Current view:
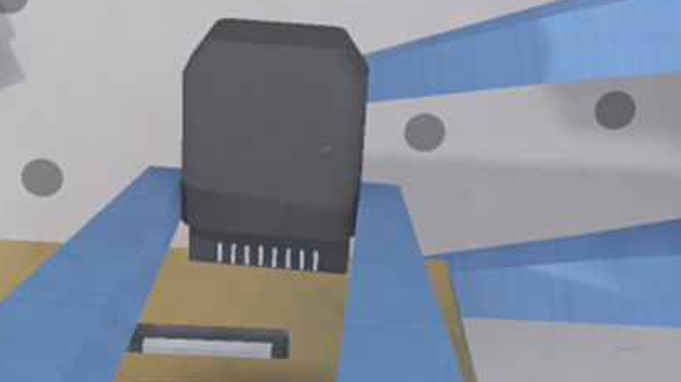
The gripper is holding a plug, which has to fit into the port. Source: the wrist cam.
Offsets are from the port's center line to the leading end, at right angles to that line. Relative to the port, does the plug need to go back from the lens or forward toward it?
Forward toward the lens, 4.5 mm.
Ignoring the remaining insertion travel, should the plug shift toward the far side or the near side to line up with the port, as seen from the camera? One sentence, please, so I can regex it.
It should shift toward the near side.
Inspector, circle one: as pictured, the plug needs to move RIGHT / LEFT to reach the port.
Left
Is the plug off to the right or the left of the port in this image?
The right
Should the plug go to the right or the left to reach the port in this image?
The left
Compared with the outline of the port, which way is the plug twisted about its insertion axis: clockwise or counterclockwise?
It's twisted clockwise.
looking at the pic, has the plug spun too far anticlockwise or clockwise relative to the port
clockwise
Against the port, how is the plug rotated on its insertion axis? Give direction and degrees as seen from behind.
Clockwise 6°
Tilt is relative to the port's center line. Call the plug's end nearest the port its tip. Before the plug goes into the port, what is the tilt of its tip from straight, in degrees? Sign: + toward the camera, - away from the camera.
-5°
